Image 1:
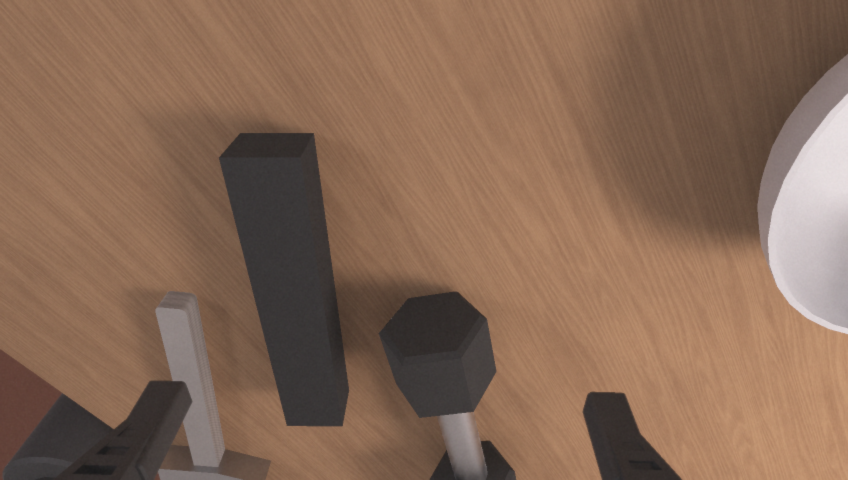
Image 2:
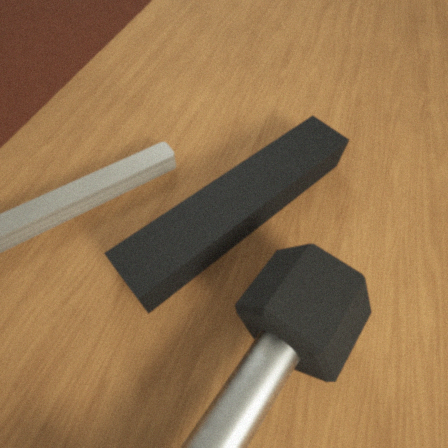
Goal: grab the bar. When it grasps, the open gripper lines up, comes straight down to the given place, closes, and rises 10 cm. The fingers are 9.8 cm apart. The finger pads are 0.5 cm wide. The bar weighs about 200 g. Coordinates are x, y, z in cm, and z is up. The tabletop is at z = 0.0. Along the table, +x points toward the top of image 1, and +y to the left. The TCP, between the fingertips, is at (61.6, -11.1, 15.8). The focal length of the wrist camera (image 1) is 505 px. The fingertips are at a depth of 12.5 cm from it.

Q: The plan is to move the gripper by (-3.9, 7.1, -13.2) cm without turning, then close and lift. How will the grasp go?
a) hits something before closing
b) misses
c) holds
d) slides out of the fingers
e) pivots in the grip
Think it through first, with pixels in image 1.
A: Open fingertips: (178, 233) and (369, 237)
Their height above the table: 2.6 cm
Way in: clear.
The fingers overlap it by 0.4 cm from their tips.
Width at the pads: 3.6 cm
Once gripped, the pads press on it head-on.
Weight: about 200 g
Center of mass: (298, 299), 5.2 cm horizontally from the middle of where it's gripped
The pads can hold that.
Answer: c

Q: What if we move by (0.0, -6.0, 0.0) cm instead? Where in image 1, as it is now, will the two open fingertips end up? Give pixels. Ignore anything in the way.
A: (428, 395) and (828, 406)

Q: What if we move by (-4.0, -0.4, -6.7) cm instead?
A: (292, 325) and (535, 331)

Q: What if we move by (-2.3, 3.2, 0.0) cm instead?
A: (96, 444) and (451, 454)
